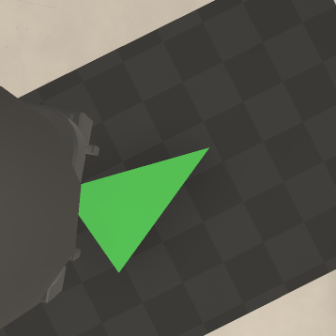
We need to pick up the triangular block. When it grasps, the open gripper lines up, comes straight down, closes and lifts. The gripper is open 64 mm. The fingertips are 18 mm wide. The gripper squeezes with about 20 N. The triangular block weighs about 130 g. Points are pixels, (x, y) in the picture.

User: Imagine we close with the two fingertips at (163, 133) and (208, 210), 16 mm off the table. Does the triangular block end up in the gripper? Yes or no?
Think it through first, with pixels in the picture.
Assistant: Way in: clear.
The fingers overlap it by 28 mm from their tips.
Width at the pads: 20 mm
Once gripped, the pads press on it about 20° from head-on.
Weight: about 130 g
Center of mass: (132, 202), 44 mm horizontally from the middle of where it's gripped
The pads can hold that.
Answer: Yes
